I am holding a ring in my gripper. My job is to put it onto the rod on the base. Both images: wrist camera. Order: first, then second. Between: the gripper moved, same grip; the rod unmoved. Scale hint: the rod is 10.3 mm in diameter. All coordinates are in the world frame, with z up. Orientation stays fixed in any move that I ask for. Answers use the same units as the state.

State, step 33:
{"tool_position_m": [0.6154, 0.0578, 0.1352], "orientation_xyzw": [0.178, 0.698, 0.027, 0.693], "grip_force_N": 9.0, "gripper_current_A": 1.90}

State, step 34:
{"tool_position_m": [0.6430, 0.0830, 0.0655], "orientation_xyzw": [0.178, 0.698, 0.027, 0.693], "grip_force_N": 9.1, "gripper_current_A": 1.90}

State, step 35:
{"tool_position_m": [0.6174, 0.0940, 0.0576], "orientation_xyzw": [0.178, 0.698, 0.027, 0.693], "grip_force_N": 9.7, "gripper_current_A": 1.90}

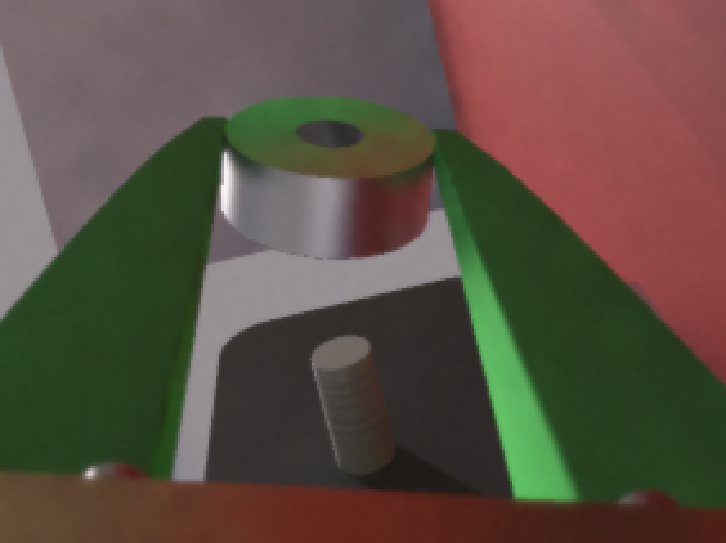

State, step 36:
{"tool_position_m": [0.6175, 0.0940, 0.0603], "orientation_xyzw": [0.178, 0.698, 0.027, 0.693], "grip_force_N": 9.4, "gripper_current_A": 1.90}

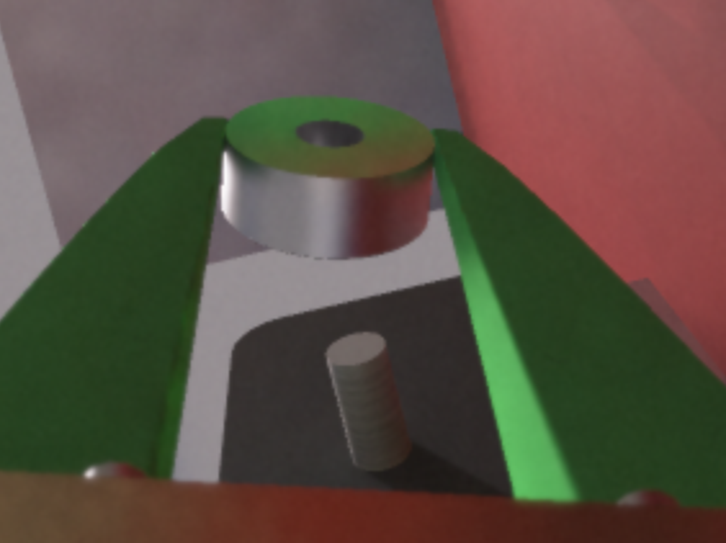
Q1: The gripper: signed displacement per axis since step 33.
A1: [0.0021, 0.0362, -0.0749]
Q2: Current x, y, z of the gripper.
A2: [0.6175, 0.0940, 0.0603]
